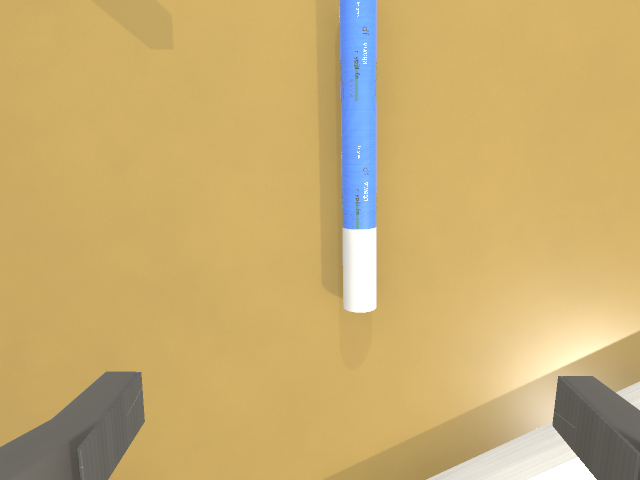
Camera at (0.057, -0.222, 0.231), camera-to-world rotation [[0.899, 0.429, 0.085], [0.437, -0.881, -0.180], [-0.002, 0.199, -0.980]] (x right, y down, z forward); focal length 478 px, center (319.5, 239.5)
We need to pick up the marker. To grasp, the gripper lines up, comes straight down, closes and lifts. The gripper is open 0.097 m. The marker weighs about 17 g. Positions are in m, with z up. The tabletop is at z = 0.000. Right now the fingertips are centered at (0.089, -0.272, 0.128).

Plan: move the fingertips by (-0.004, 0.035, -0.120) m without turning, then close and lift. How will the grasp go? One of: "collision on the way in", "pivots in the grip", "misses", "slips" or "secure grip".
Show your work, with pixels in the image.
Open fingertips: (255, 198) and (463, 200)
Their height above the table: 0.009 m
Way in: clear.
The fingers overlap it by 0.007 m from their tips.
Width at the pads: 0.015 m
Once gripped, the pads press on it about 5° from head-on.
Weight: about 17 g
Center of mass: (358, 163), 0.017 m horizontally from the middle of where it's gripped
The pads can hold that.
Answer: secure grip

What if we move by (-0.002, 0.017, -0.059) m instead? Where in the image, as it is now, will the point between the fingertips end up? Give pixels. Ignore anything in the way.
(357, 268)

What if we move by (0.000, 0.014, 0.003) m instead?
(378, 355)

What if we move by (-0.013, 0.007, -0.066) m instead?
(314, 274)
